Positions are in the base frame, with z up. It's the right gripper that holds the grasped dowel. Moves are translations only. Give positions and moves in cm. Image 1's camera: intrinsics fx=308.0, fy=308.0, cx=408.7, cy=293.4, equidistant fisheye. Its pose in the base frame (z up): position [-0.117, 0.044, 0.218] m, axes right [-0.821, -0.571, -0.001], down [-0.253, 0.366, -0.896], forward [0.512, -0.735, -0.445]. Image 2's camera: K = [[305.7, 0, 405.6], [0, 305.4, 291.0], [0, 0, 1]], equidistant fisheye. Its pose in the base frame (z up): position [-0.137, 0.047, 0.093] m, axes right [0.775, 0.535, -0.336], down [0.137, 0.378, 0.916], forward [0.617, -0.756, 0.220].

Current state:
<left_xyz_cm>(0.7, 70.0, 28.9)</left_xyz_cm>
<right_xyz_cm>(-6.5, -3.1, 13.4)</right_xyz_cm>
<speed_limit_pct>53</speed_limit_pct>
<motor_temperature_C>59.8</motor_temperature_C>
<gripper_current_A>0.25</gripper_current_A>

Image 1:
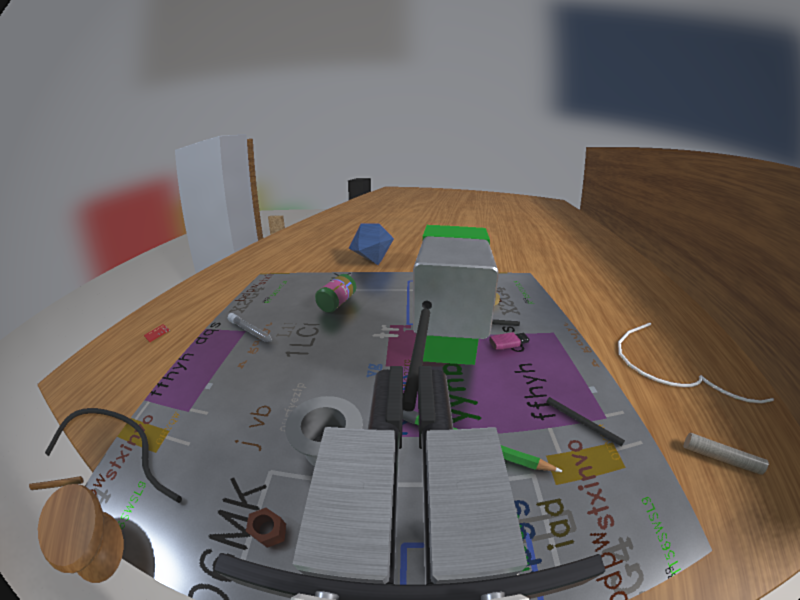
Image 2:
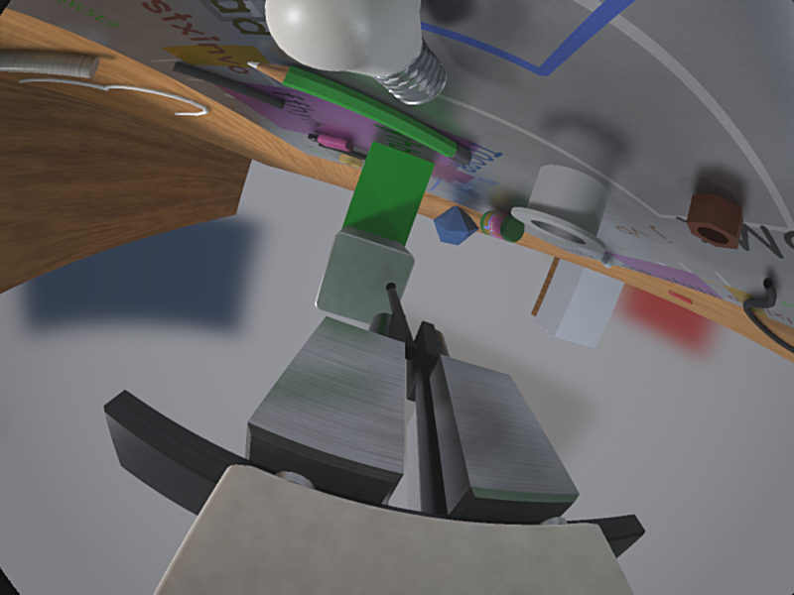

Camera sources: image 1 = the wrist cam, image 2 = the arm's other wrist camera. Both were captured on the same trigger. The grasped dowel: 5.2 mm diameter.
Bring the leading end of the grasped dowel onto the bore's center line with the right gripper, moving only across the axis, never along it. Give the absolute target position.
(-6.5, -3.1, 13.4)
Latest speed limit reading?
53%
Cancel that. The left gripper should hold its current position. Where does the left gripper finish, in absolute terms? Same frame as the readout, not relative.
(0.7, 70.0, 28.9)
